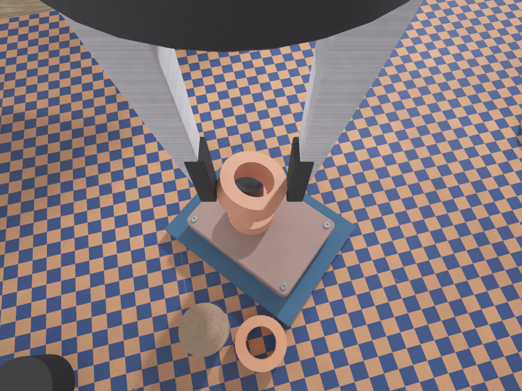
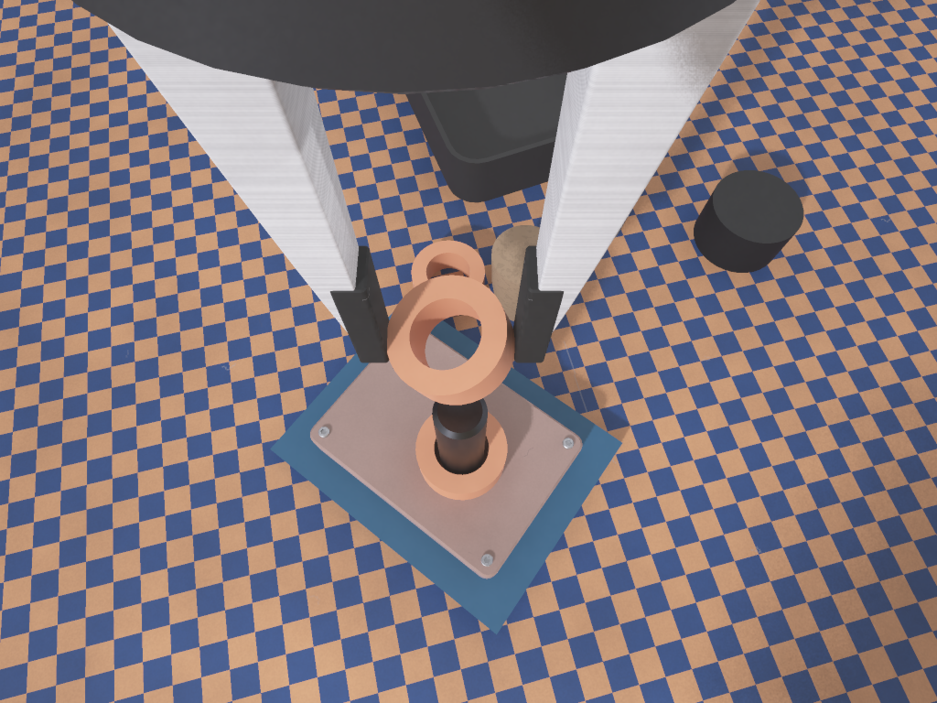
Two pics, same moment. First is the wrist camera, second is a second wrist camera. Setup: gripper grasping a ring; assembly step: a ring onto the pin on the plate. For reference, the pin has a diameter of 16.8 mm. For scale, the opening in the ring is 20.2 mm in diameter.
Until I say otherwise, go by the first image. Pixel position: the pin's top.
(249, 177)
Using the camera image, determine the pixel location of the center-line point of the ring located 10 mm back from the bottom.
(252, 183)
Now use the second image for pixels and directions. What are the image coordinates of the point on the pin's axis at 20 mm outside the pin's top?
(458, 388)
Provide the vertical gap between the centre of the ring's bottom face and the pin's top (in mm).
12.3 mm
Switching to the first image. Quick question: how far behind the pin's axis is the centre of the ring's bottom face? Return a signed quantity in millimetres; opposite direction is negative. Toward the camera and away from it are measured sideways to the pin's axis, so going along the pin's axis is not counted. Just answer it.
-15.1
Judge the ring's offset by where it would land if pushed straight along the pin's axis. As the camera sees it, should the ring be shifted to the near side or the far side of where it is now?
the far side
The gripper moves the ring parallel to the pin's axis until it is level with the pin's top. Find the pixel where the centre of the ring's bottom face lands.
(249, 202)
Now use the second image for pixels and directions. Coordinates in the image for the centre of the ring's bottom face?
(458, 347)
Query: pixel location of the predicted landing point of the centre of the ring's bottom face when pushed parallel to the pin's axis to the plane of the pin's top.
(458, 364)
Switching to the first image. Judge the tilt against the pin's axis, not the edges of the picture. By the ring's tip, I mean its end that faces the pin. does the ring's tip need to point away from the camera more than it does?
yes
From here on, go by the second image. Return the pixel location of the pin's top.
(459, 410)
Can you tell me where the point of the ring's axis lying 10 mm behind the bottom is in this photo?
(448, 337)
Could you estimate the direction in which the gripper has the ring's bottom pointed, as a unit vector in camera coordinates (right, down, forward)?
[0.24, 0.27, 0.93]
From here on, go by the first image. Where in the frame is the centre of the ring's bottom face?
(248, 193)
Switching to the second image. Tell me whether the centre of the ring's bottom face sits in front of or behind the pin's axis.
Behind
